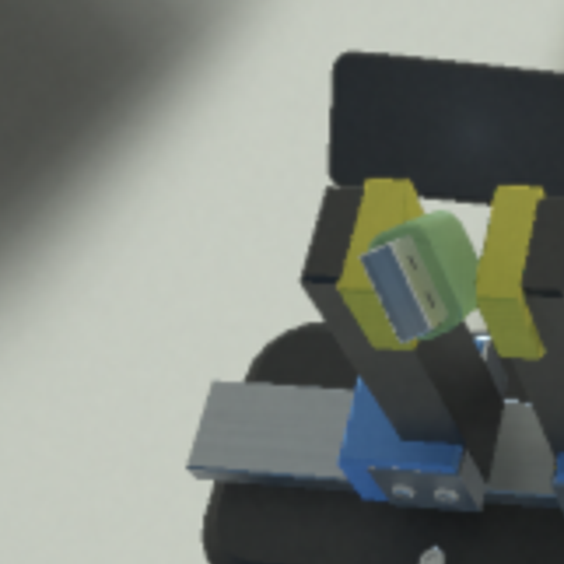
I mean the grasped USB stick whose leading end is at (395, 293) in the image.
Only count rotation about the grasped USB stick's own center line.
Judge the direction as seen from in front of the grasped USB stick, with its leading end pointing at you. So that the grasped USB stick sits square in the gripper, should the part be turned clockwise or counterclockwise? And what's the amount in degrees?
26.0° clockwise
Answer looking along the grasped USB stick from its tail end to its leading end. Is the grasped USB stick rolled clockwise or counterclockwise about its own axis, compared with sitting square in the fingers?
clockwise
